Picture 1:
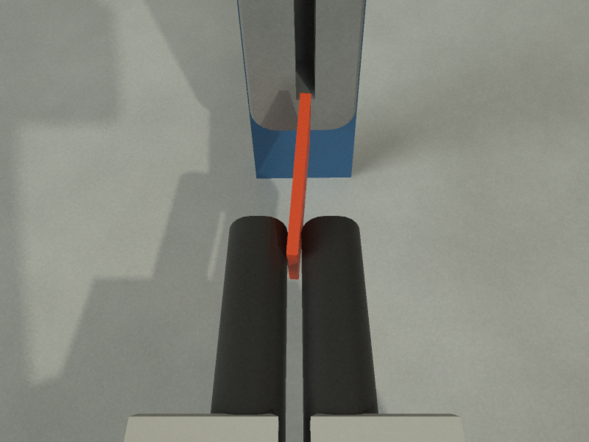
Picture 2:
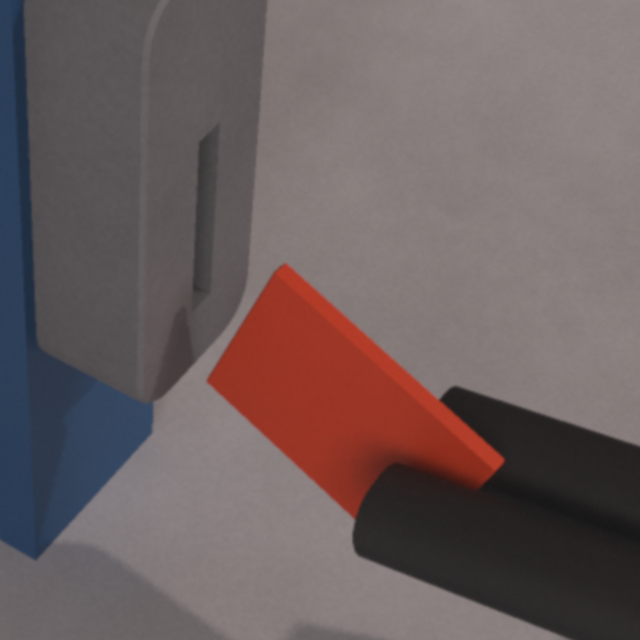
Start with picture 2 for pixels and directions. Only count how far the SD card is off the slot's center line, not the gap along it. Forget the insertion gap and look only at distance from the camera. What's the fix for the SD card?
Move it toward the camera.
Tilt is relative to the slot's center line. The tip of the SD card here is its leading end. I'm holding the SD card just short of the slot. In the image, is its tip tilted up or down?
Up
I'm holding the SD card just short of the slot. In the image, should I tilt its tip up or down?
Down
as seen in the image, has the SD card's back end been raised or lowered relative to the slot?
it's been lowered.
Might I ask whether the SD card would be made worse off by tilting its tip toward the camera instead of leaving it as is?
Yes
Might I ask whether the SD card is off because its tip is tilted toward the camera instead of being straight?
Yes
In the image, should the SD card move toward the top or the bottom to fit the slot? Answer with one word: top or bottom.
top
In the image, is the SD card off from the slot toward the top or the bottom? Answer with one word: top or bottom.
bottom
